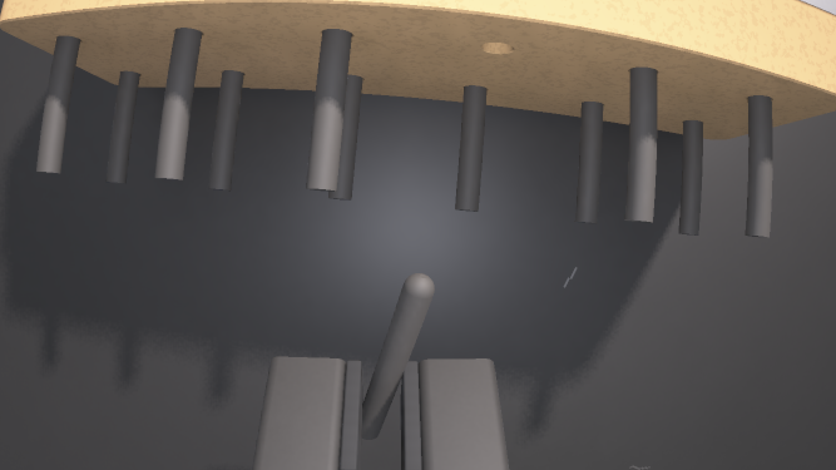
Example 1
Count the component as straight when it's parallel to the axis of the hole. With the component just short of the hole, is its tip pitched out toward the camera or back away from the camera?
Out toward the camera
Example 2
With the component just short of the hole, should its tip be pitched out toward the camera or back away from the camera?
Back away from the camera
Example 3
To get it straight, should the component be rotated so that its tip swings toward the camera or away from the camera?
Away from the camera
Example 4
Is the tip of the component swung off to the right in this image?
Yes.
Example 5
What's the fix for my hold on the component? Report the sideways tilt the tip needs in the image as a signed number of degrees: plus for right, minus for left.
-13.2°
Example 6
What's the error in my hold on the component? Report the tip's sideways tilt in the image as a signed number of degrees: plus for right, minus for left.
13.2°
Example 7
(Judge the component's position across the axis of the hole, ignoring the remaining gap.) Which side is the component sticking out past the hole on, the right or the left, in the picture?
left
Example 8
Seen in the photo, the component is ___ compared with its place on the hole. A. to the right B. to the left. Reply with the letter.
B
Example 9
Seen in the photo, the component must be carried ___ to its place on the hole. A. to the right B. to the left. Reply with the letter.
A
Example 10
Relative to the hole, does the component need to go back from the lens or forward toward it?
Back from the lens, 3.6 mm.
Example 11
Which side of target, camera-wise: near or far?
Near.
